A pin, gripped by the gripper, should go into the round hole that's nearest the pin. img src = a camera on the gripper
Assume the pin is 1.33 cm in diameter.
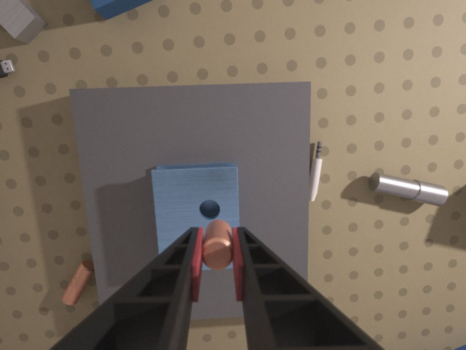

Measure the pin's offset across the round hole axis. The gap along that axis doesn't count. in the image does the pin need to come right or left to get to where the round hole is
left

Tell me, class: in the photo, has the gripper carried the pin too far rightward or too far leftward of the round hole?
It has carried it too far rightward.

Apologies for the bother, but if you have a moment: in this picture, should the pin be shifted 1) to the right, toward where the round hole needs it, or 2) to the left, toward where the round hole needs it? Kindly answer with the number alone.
2

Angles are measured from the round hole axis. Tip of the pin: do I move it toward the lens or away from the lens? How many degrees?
Toward the lens, 8°

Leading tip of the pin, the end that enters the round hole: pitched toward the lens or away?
Away

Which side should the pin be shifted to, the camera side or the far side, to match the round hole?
The far side, 2 mm.

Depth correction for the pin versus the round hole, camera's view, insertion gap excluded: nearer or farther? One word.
farther

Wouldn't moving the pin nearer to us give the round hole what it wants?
No
